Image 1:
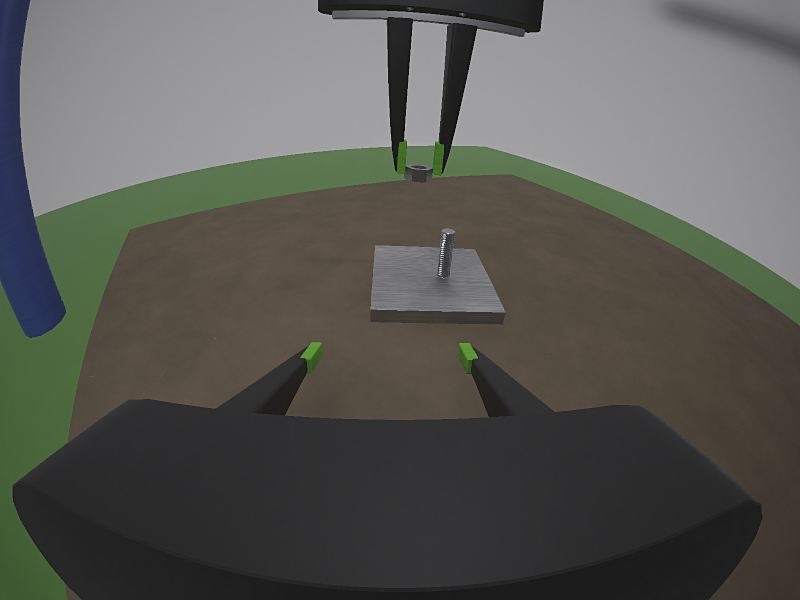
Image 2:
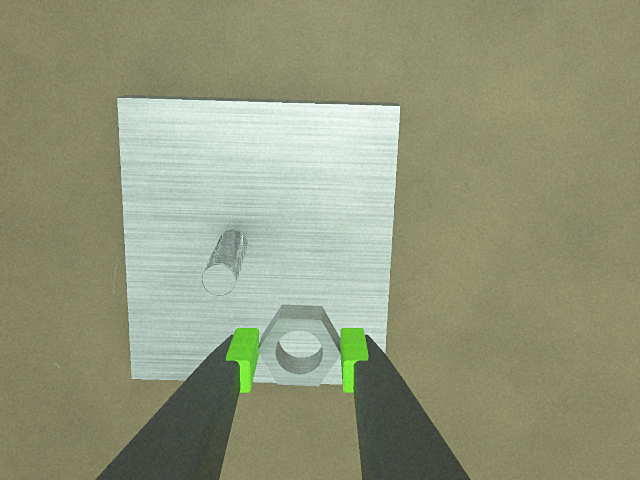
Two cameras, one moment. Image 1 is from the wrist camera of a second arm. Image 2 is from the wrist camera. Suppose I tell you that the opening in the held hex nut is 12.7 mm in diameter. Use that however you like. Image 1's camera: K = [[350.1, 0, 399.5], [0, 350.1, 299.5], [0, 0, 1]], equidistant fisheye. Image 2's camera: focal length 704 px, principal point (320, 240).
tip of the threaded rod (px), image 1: (448, 231)
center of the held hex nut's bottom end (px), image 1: (417, 179)
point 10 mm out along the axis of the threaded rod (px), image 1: (449, 219)
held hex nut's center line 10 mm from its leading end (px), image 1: (419, 167)
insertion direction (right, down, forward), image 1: [-0.05, 0.84, 0.55]
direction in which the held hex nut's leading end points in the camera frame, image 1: [-0.08, 0.83, 0.55]
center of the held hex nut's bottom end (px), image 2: (301, 336)
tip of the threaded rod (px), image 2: (218, 280)
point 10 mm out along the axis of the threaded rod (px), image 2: (214, 290)
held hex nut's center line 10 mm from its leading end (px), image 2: (299, 352)
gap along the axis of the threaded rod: 42.6 mm
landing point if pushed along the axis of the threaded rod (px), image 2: (304, 284)
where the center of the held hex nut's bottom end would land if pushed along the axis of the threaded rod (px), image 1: (414, 229)

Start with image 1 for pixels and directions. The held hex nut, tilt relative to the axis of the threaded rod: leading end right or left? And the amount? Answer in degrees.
2 deg left
